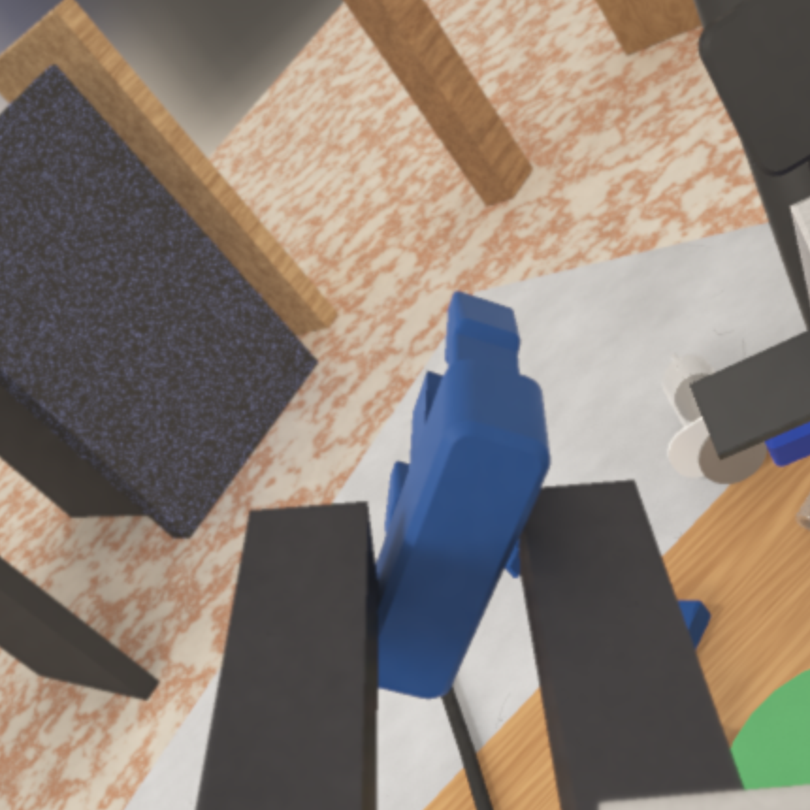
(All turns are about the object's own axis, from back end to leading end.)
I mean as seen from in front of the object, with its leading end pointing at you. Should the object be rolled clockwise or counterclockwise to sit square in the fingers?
clockwise
